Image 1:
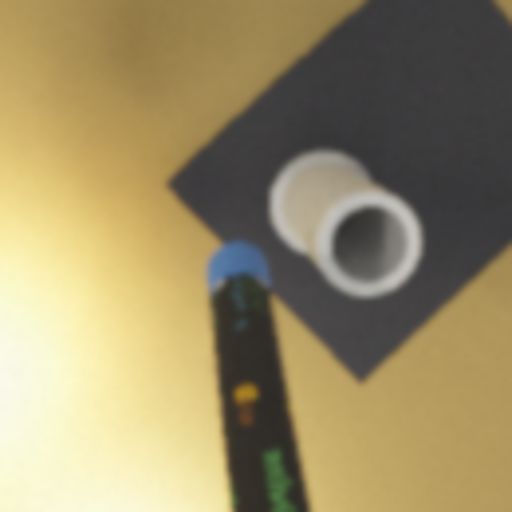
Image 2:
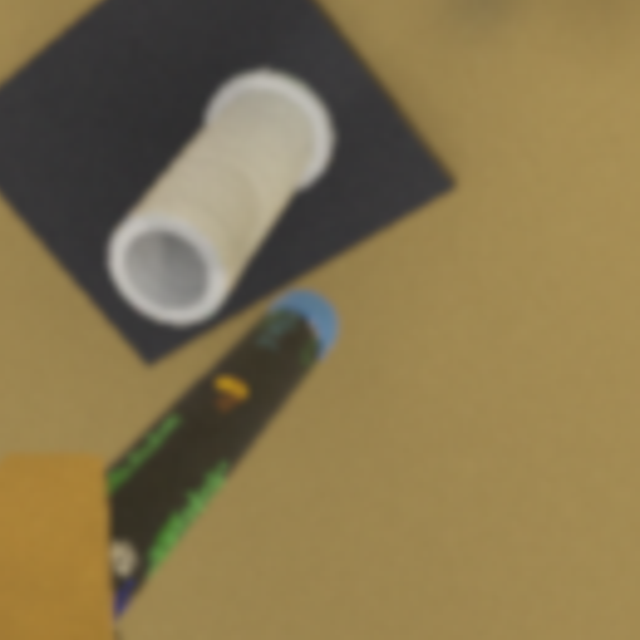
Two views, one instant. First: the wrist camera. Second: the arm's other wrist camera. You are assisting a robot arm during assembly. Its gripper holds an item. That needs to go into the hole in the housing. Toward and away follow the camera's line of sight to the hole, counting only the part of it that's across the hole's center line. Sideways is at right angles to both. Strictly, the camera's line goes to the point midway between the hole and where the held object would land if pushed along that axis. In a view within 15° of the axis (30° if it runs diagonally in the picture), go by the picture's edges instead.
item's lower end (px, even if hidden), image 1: [236, 265]
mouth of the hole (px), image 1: [369, 244]
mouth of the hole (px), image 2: [165, 270]
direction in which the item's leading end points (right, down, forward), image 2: [0.24, -0.28, 0.93]
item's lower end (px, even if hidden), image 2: [305, 322]
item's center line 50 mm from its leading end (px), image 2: [184, 457]
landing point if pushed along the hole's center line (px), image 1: [232, 257]
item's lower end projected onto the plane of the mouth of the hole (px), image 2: [320, 294]
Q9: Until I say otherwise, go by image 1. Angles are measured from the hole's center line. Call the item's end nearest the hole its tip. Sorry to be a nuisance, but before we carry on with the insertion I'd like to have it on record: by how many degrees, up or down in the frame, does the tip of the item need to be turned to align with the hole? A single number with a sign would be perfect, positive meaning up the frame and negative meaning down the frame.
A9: -17°
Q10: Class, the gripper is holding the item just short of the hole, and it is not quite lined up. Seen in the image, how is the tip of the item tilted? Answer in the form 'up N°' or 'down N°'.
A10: up 17°
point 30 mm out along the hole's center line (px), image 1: [414, 283]
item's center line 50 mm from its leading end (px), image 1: [264, 473]
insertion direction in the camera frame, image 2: [0.29, -0.54, 0.79]
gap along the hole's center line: 7.2 mm
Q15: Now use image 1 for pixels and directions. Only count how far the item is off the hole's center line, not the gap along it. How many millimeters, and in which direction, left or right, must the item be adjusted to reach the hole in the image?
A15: 22.6 mm, right
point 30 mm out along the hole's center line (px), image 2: [76, 392]
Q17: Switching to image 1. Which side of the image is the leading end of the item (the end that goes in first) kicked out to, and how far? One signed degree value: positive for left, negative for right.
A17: -2°
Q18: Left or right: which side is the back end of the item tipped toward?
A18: Left
